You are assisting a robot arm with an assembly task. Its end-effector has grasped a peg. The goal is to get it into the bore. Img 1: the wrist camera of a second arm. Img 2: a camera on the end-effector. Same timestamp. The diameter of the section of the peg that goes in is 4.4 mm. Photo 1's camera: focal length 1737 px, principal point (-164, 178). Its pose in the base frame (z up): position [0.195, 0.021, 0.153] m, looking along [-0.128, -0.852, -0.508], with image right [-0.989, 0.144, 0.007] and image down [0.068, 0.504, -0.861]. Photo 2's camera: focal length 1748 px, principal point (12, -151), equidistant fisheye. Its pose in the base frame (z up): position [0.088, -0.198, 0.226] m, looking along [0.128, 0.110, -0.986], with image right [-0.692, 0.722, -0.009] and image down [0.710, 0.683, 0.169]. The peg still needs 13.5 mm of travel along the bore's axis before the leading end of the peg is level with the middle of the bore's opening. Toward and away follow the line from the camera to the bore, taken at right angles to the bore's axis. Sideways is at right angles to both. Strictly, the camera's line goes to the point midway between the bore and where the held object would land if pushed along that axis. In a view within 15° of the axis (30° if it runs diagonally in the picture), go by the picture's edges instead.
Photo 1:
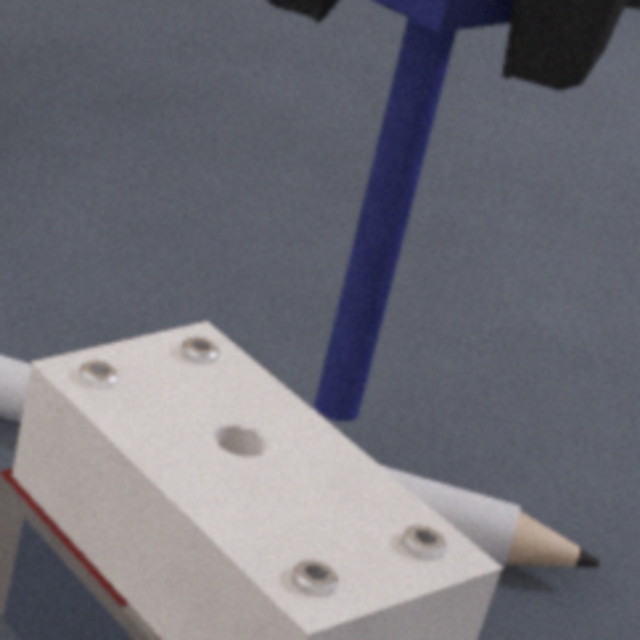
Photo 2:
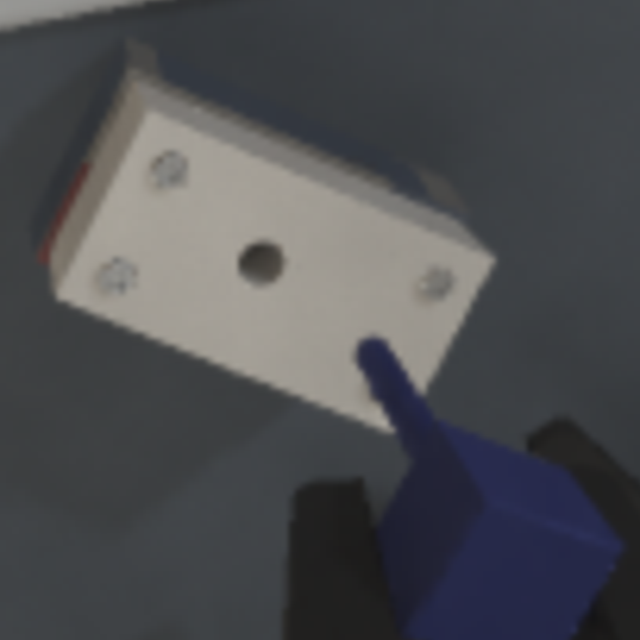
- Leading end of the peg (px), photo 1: (336, 409)
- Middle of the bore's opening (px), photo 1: (240, 440)
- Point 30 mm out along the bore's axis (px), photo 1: (299, 202)
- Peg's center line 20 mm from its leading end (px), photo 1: (380, 232)
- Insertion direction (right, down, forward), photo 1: [-0.09, 0.88, 0.47]
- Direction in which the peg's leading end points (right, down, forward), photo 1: [-0.08, 0.90, 0.43]
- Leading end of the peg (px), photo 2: (372, 353)
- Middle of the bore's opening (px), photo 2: (261, 264)
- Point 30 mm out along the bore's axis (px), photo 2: (309, 353)
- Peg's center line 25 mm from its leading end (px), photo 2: (420, 434)
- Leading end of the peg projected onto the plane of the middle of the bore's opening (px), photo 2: (348, 314)
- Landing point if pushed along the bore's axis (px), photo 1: (307, 515)

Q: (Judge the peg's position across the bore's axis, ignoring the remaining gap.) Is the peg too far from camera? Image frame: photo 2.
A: Yes

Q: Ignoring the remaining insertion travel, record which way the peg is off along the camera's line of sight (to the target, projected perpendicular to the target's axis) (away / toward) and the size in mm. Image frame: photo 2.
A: Away, 12 mm

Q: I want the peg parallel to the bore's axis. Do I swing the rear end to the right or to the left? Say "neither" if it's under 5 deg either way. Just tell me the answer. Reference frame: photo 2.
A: neither

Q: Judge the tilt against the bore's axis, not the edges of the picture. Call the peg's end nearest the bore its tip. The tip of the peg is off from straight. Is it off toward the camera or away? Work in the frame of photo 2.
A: away

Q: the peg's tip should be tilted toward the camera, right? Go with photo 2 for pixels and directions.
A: yes
